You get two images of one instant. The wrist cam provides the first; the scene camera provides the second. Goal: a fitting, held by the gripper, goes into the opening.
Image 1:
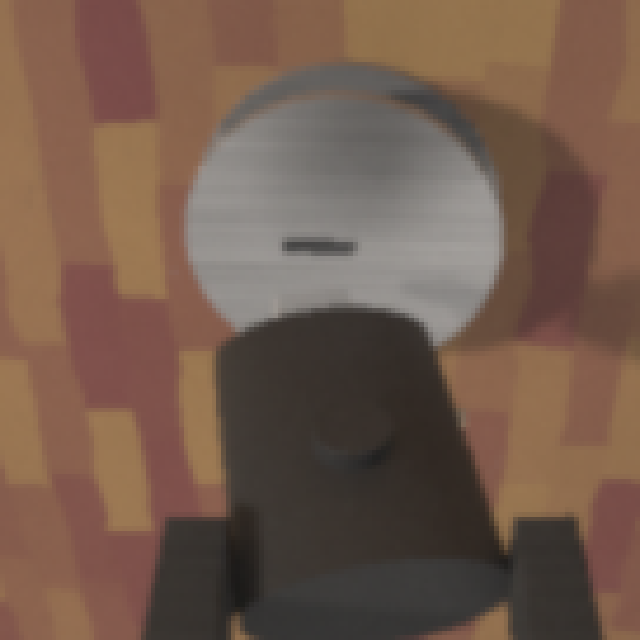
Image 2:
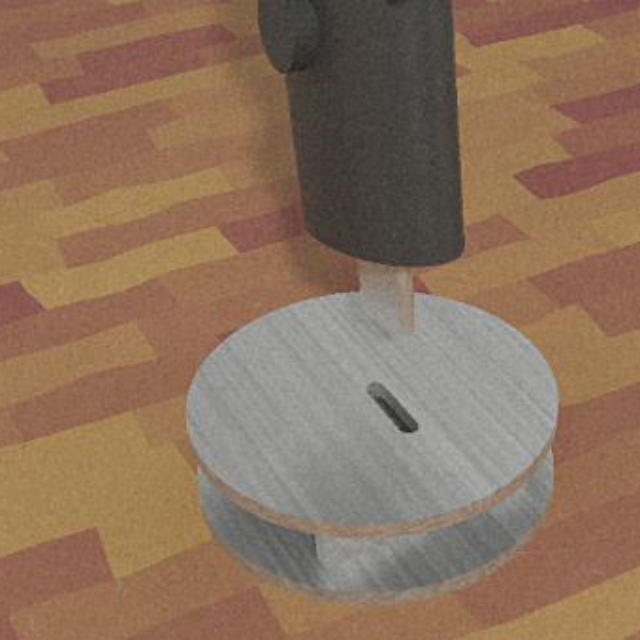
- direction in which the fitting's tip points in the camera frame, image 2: [0.06, 0.88, 0.47]
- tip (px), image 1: (311, 298)
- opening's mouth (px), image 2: (391, 407)
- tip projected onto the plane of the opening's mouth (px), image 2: (392, 407)
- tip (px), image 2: (389, 322)
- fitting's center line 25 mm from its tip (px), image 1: (332, 396)
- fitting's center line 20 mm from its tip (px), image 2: (377, 190)
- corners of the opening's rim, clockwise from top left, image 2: (361, 386), (379, 380), (422, 428), (404, 435)
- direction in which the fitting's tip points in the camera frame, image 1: [-0.16, -0.72, 0.67]
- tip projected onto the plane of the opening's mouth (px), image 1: (319, 248)

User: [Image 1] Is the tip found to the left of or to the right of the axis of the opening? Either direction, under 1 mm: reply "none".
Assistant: none
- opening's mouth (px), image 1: (319, 247)
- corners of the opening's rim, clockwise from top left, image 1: (281, 239), (357, 241), (357, 256), (282, 254)

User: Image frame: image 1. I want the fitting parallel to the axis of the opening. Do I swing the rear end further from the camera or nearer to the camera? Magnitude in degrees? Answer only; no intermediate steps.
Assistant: 1 degree nearer

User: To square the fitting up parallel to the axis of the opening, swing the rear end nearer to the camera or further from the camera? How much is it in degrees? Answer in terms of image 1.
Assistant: 1 degree nearer

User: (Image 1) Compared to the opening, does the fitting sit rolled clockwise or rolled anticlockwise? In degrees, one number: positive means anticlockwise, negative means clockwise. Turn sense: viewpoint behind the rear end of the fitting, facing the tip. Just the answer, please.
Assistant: 0
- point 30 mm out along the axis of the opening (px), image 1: (303, 346)
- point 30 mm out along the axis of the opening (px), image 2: (385, 242)

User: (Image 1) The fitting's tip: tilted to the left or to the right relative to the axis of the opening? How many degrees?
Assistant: 13 degrees left

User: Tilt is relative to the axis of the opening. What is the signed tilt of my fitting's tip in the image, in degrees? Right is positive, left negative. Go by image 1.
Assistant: -13°

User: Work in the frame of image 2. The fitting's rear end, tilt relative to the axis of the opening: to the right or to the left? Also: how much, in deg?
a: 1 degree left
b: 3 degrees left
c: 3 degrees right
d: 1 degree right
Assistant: b

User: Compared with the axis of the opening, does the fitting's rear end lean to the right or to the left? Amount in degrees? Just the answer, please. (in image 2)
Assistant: 3 degrees left
